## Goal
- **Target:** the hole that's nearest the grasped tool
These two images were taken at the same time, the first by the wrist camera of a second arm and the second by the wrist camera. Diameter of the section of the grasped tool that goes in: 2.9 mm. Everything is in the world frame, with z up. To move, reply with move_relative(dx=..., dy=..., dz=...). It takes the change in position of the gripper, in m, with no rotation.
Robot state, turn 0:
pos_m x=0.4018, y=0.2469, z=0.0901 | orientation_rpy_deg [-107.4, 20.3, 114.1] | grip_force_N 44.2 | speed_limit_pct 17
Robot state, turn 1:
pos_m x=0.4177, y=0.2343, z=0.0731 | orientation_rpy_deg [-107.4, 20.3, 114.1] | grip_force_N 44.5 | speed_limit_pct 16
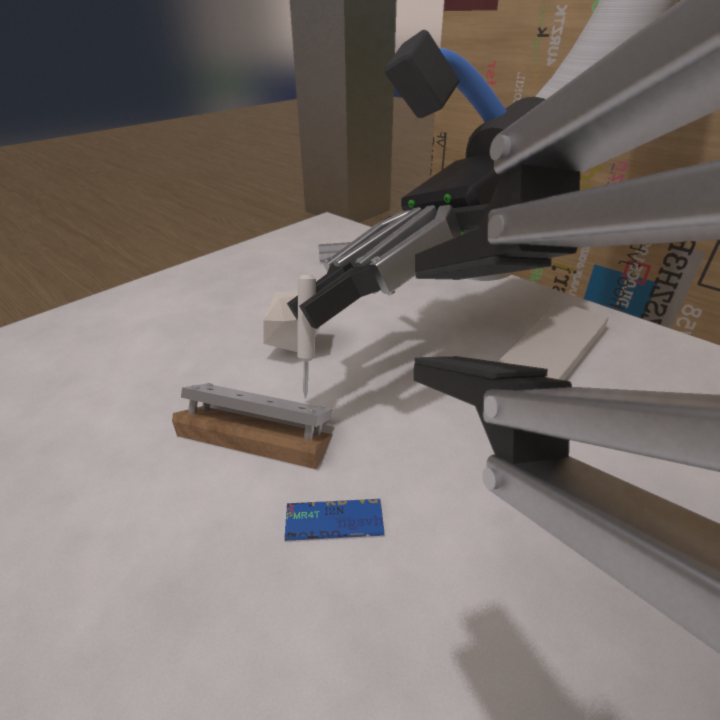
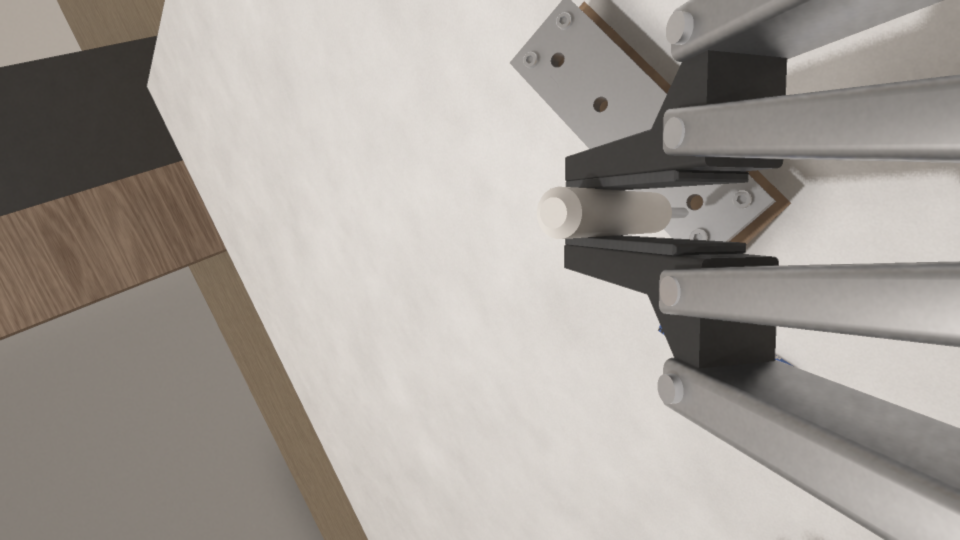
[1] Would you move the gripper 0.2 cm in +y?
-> move_relative(dx=0.0000, dy=0.0020, dz=0.0000)
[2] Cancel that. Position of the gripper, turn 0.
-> x=0.4018, y=0.2469, z=0.0901
